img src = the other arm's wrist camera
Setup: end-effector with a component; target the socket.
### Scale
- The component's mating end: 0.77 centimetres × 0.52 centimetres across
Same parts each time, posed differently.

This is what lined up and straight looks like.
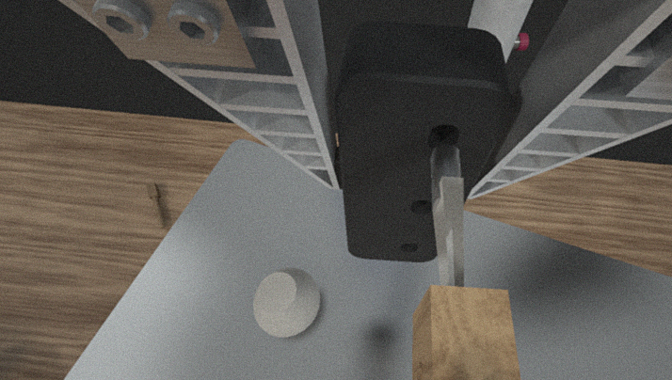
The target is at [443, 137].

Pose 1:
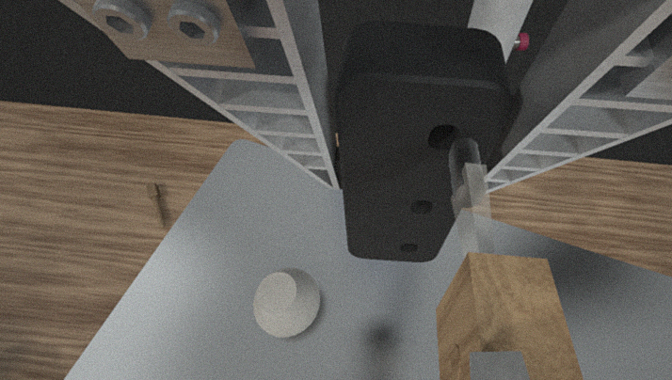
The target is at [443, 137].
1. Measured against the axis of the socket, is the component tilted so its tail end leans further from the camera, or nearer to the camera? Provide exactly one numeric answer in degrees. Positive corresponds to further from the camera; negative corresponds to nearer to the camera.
-8
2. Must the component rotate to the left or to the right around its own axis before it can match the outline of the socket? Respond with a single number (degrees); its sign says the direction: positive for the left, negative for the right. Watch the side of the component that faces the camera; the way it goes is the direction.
2
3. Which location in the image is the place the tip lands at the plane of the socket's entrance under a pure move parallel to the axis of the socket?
[461, 138]
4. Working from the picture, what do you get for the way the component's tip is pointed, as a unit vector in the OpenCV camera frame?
[0.04, -0.72, 0.69]

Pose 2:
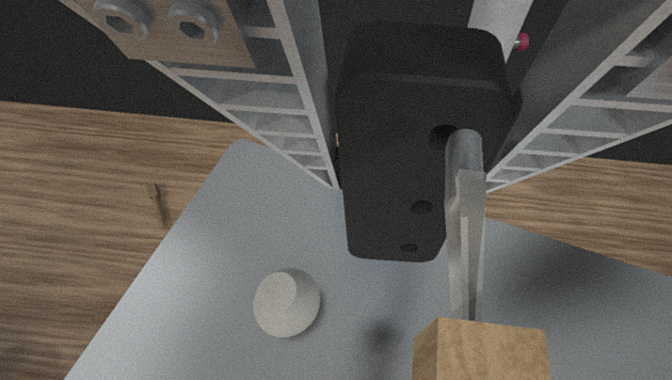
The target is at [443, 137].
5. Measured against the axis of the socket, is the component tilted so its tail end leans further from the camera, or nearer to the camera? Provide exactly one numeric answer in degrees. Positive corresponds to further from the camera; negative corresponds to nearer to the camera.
1
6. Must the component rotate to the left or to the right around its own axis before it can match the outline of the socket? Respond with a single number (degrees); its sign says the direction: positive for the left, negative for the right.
0
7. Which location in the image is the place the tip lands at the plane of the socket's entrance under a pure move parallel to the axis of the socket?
[458, 97]
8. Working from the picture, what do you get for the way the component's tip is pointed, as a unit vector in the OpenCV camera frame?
[0.11, -0.83, 0.55]

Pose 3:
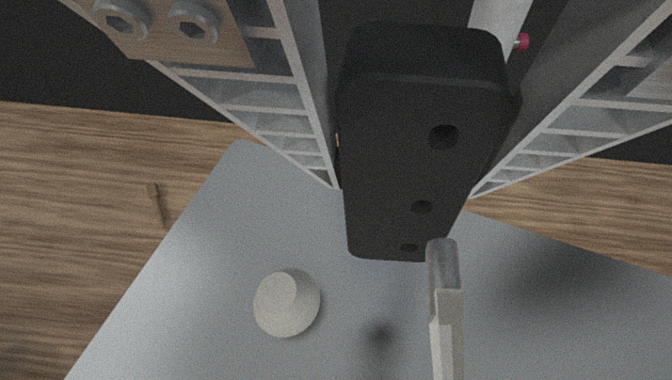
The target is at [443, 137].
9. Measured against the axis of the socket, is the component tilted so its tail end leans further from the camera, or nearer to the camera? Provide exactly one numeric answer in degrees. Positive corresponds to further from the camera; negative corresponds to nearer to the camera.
-2
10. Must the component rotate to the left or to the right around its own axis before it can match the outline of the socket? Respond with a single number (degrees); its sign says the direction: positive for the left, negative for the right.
-2
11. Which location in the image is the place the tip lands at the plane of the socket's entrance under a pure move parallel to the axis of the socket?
[436, 137]
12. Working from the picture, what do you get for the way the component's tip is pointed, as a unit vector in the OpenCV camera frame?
[0.04, -0.80, 0.60]

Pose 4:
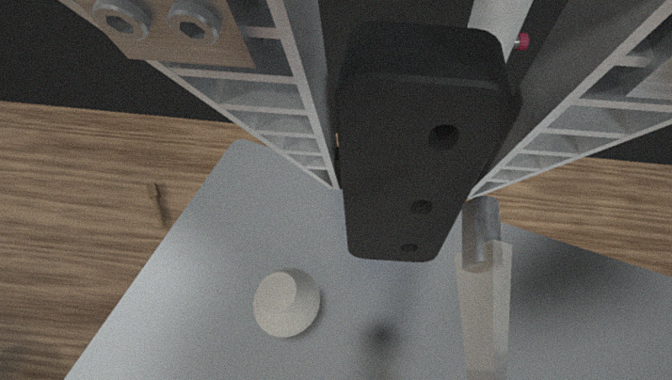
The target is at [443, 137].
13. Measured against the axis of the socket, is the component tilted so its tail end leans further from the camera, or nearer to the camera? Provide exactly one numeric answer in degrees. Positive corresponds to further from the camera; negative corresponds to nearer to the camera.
2
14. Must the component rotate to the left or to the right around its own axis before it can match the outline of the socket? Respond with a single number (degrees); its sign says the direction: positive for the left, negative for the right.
22
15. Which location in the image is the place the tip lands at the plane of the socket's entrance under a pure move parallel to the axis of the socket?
[472, 139]
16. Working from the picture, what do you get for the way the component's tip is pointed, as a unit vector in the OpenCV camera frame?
[0.11, -0.84, 0.54]

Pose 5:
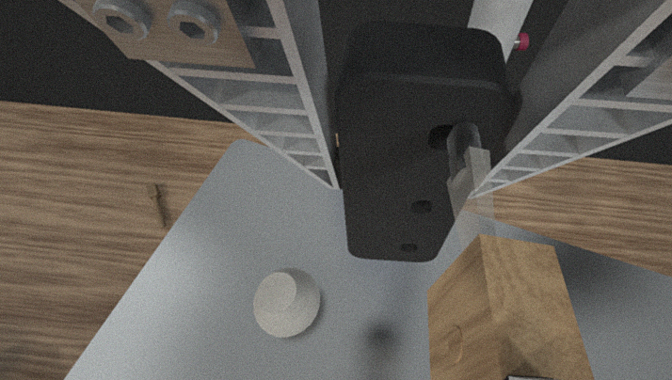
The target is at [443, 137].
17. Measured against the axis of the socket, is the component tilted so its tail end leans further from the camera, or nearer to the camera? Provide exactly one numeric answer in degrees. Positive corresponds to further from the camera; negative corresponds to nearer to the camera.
-7
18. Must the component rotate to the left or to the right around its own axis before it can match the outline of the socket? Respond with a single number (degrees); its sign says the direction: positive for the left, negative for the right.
10
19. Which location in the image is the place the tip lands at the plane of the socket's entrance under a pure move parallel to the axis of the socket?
[461, 130]
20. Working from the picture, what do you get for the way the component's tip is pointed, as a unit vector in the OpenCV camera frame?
[0.04, -0.74, 0.67]

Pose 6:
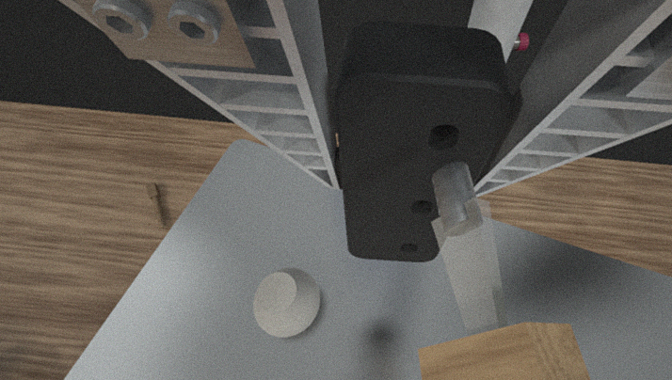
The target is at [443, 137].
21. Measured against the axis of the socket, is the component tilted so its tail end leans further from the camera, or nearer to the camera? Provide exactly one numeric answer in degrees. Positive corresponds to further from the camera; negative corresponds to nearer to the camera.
2
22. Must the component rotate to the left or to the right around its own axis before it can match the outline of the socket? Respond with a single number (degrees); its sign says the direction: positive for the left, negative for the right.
33
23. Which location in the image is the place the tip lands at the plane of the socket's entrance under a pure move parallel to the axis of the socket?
[446, 134]
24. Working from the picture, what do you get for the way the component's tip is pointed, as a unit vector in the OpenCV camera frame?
[-0.10, -0.81, 0.57]

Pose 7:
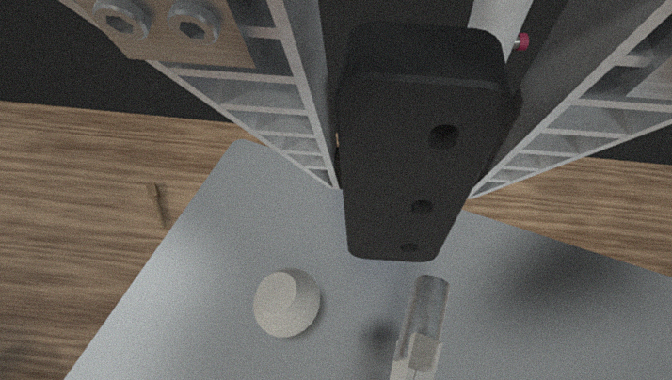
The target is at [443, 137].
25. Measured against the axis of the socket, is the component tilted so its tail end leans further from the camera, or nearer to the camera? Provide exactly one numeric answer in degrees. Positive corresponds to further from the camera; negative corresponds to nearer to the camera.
-4
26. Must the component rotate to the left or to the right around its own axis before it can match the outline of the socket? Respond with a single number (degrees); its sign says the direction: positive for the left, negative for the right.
9
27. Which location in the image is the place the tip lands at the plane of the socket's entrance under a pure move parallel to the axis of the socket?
[427, 133]
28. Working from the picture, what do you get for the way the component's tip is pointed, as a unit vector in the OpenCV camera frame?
[0.30, -0.76, 0.58]
